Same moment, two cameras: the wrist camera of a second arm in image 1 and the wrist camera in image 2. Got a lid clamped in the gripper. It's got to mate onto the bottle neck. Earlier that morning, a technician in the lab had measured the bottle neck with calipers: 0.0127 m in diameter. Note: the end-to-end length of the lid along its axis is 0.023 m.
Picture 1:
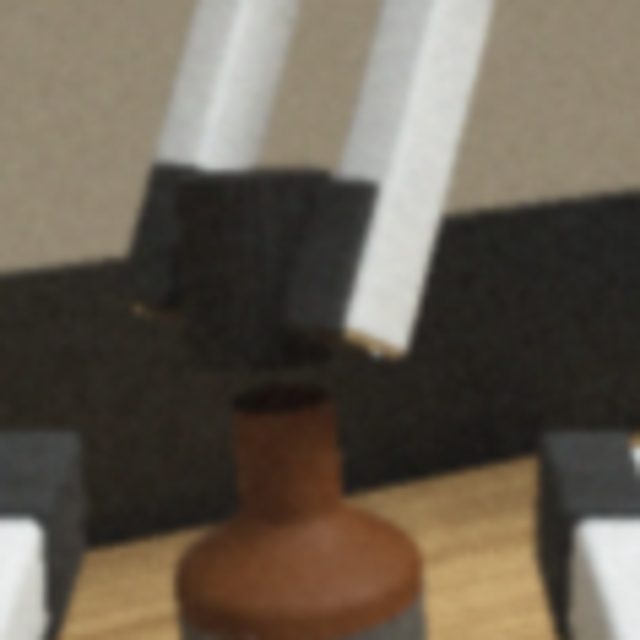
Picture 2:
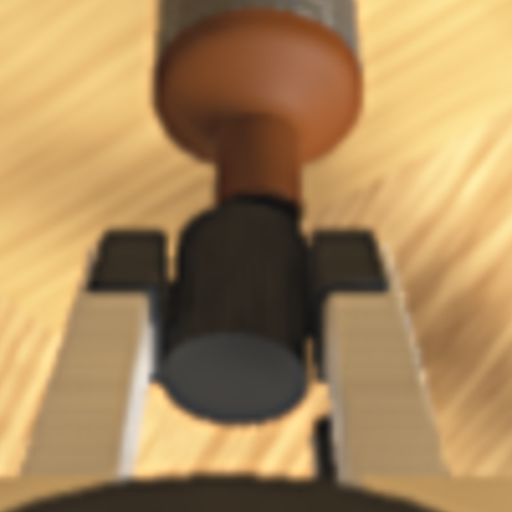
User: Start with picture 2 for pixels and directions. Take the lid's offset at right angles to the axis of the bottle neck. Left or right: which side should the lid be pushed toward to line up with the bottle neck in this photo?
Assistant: right
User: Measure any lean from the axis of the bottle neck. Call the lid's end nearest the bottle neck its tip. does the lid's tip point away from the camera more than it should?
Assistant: yes
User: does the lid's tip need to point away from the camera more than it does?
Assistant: no
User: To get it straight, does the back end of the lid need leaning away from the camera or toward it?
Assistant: Away from the camera
